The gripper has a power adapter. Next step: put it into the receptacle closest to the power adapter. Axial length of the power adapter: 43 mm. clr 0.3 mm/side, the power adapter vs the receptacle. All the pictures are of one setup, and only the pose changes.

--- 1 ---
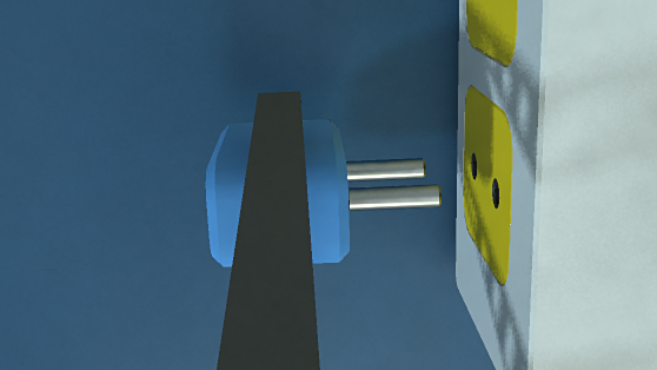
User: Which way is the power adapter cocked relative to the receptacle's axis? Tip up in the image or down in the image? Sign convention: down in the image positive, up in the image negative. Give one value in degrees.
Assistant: 0

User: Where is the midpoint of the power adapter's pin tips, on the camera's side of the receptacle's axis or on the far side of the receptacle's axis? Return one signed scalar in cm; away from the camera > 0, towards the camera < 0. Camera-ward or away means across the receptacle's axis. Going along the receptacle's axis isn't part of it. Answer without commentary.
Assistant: 0.00

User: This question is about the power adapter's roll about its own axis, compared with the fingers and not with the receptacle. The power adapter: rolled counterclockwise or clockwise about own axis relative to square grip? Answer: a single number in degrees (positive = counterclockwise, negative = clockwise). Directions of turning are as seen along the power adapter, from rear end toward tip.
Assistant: 20

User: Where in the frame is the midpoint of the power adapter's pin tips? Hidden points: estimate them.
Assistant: (431, 181)

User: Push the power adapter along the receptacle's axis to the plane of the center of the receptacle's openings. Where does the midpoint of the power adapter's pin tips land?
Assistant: (484, 179)

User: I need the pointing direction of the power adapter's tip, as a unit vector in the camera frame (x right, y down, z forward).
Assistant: [1.00, -0.04, -0.03]

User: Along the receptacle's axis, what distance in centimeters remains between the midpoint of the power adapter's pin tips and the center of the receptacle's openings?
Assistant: 1.04 cm

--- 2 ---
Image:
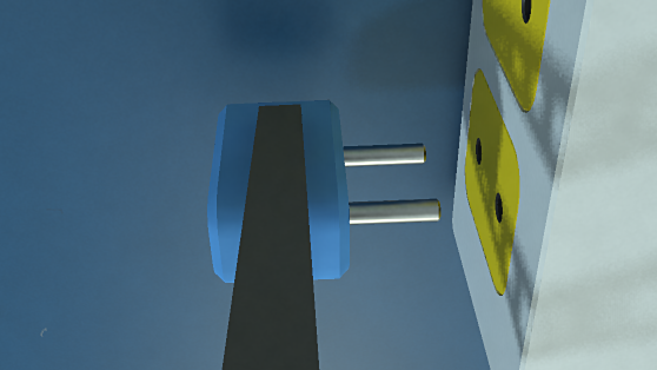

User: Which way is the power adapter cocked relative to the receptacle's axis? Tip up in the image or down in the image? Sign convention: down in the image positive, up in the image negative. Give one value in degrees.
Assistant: 0

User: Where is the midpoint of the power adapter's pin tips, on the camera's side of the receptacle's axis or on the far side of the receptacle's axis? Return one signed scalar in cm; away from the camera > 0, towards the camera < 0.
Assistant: 0.00

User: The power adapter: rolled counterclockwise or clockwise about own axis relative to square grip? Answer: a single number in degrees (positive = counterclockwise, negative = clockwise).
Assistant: 0

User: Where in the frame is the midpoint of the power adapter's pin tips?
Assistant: (431, 180)

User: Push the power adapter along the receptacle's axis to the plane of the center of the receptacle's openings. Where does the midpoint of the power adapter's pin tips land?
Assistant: (488, 178)

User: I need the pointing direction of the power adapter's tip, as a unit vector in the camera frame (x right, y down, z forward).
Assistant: [1.00, -0.04, -0.03]

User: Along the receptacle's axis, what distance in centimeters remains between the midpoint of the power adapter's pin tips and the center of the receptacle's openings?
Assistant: 1.11 cm

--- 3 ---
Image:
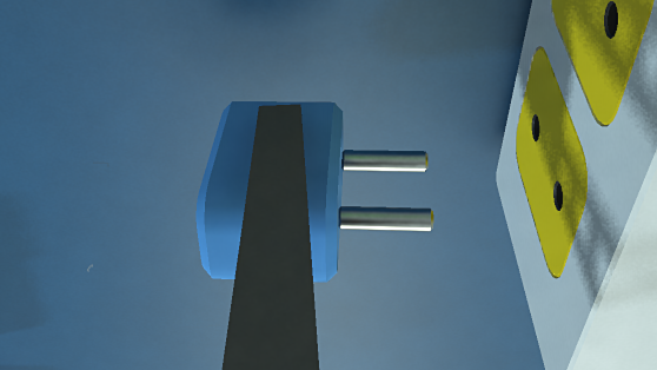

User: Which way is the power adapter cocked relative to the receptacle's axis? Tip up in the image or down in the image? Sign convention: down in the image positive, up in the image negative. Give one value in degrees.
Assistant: 3

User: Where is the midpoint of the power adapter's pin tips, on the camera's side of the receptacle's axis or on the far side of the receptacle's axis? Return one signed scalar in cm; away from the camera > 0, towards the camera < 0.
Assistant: -0.37

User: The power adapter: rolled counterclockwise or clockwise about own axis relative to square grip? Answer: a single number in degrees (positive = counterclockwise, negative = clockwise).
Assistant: 0

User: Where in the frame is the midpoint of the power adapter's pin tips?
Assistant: (430, 189)

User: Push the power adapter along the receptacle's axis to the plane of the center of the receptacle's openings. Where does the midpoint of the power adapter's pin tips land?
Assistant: (553, 184)

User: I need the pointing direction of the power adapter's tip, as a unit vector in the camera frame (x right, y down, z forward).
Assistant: [0.99, 0.02, -0.10]

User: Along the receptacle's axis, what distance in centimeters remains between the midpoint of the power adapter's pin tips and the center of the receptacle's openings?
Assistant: 2.39 cm

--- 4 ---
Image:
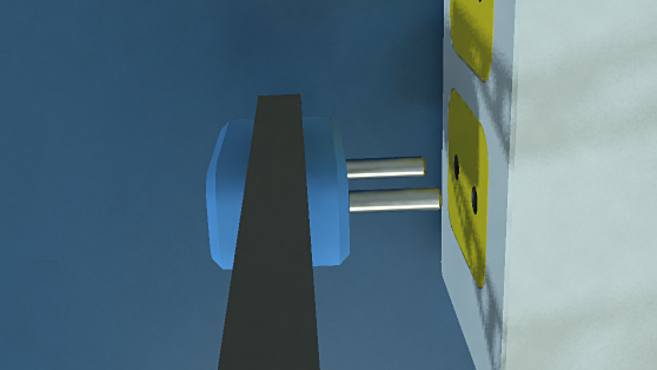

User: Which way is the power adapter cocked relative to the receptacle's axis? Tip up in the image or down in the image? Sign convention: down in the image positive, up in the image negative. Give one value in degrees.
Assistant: 0

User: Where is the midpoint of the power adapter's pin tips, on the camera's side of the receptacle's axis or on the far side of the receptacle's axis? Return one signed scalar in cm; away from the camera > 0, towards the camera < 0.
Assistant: -0.52

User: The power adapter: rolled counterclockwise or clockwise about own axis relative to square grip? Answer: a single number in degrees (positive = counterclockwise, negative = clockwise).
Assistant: 17

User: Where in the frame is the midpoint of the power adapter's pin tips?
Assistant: (431, 181)

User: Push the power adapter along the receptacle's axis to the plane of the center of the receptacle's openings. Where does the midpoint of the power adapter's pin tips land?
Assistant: (469, 179)

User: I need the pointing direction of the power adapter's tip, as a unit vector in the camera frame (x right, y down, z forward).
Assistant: [1.00, -0.04, -0.03]

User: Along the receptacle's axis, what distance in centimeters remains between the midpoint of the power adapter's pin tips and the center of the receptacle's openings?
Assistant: 0.75 cm
